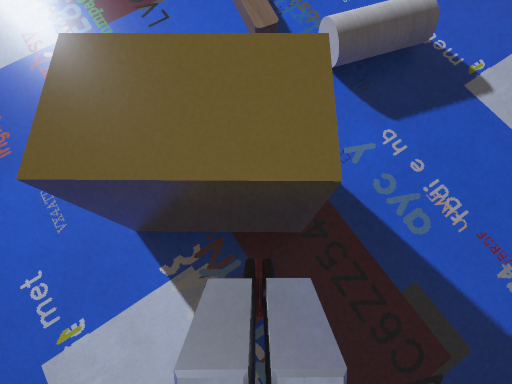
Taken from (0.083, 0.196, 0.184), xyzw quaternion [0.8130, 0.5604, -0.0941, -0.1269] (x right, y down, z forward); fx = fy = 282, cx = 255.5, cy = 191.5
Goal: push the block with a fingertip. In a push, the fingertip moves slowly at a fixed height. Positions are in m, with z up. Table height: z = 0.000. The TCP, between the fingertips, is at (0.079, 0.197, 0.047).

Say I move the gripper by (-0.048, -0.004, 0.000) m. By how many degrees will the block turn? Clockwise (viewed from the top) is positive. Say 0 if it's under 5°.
0
